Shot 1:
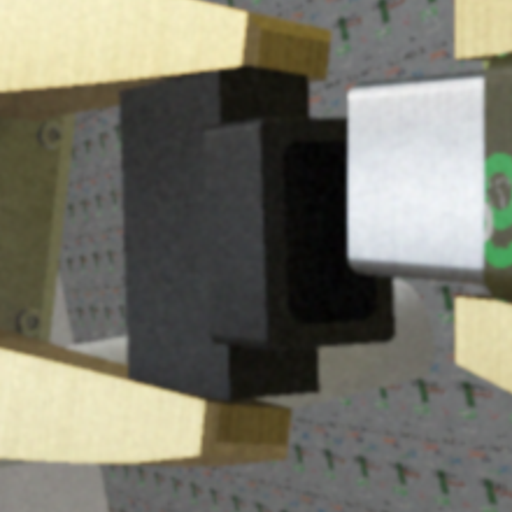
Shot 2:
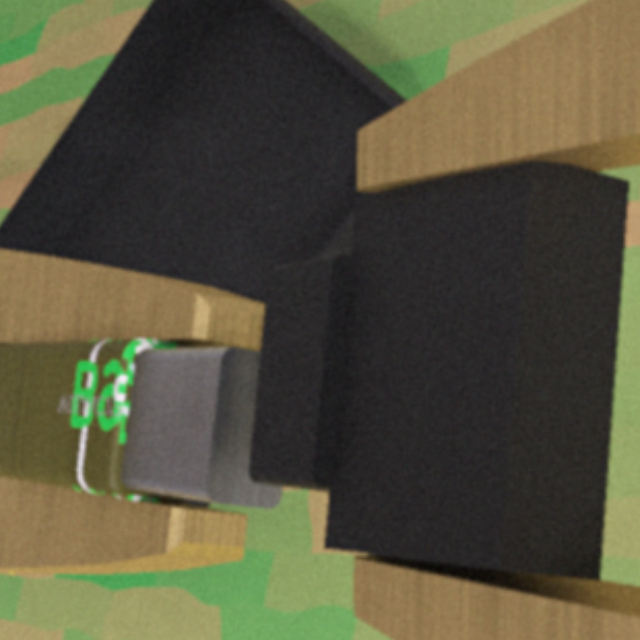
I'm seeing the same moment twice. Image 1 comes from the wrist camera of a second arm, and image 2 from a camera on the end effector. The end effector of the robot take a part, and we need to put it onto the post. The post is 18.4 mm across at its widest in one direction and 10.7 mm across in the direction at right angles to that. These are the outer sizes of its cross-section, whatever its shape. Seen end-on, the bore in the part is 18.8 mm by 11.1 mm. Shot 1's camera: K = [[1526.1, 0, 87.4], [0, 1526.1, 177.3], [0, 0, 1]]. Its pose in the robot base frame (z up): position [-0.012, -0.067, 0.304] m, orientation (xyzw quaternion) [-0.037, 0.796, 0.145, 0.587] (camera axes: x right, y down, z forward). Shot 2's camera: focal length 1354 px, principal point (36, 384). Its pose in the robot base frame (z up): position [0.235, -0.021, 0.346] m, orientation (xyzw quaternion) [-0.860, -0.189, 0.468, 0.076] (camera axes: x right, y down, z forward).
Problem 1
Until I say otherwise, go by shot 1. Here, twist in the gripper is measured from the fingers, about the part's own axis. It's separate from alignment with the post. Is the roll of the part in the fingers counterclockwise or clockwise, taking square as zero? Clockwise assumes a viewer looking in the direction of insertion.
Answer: Clockwise

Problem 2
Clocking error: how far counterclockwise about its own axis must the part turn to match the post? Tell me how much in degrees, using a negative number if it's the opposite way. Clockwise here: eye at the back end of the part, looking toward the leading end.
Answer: 1

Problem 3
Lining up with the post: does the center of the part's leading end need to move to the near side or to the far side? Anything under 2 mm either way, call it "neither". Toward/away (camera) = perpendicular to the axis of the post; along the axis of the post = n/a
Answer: neither

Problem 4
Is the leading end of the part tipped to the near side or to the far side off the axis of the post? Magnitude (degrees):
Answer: 0 degrees

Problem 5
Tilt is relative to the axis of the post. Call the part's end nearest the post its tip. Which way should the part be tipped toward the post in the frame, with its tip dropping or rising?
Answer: dropping

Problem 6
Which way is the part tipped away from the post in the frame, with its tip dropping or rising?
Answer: rising

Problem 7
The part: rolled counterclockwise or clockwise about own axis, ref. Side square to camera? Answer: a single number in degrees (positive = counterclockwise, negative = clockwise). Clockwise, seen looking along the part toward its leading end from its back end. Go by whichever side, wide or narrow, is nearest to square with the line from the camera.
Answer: 0
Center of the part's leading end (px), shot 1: (330, 231)
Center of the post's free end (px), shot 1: (394, 177)
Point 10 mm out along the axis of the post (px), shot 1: (335, 177)
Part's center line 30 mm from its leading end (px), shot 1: (187, 234)
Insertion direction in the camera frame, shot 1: [0.43, 0.00, -0.91]
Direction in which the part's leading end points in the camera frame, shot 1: [0.43, -0.04, -0.90]
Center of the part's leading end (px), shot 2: (316, 383)
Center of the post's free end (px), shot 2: (251, 428)
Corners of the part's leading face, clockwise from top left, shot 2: (266, 265), (383, 289), (364, 497), (245, 481)
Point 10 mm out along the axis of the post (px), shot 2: (303, 432)
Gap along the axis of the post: 11.1 mm
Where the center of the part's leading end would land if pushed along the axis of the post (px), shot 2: (258, 381)
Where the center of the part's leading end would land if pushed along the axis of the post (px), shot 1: (396, 235)
